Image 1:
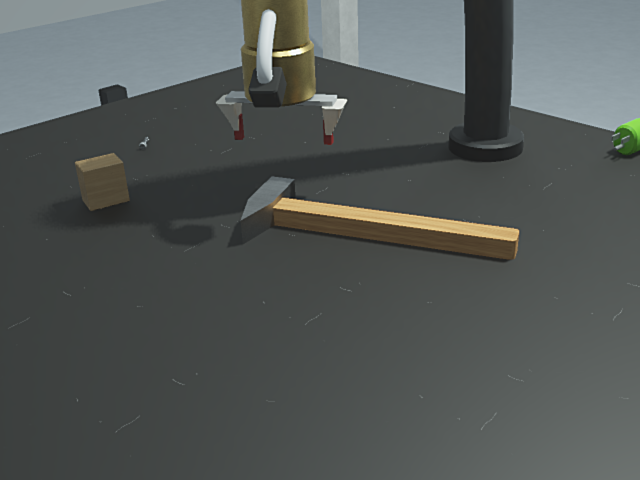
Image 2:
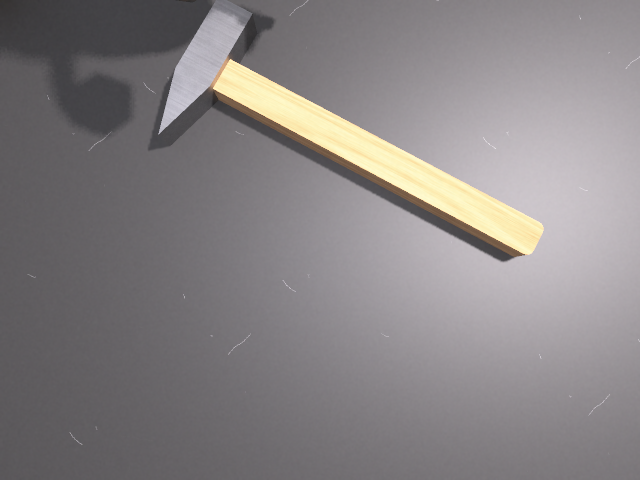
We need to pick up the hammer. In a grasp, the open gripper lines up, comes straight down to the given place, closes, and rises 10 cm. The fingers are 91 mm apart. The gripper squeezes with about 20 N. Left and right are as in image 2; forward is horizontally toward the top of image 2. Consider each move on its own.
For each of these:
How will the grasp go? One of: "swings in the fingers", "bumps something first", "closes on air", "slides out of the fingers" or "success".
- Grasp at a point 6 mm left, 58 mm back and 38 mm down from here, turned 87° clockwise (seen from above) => slides out of the fingers
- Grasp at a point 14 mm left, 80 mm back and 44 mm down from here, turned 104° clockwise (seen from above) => success
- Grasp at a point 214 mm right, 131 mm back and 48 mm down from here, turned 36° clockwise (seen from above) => closes on air
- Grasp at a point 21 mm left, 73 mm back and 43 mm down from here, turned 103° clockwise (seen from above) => bumps something first
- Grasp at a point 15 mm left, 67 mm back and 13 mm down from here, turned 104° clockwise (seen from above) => closes on air
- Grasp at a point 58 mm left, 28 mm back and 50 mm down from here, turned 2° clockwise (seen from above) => bumps something first
